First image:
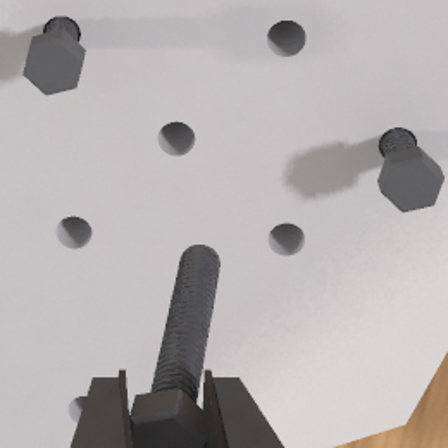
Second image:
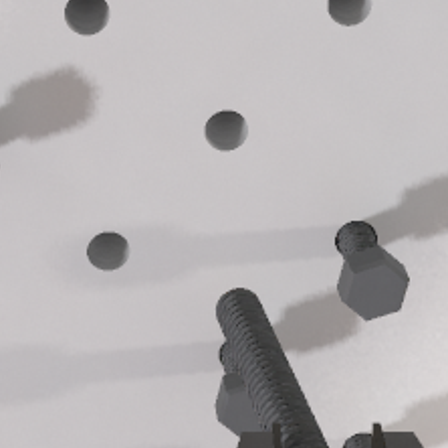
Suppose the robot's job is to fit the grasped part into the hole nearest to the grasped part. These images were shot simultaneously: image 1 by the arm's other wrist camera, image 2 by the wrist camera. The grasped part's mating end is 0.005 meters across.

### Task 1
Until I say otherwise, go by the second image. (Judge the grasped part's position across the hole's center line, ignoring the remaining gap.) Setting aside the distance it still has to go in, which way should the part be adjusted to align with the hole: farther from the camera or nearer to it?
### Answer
Nearer

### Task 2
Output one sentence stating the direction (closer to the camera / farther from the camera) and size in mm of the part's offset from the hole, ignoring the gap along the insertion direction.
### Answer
The part is 1.5 mm farther from the camera.

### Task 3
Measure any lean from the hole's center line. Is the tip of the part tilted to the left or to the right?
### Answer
The tip is tilted to the left.

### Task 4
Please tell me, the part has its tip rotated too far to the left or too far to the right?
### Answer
Too far to the left.

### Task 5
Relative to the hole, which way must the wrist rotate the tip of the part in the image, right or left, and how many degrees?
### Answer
Right, 6 degrees

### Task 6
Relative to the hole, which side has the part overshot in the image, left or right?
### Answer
Left

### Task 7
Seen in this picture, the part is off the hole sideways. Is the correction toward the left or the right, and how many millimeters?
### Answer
Toward the right, 3.4 mm
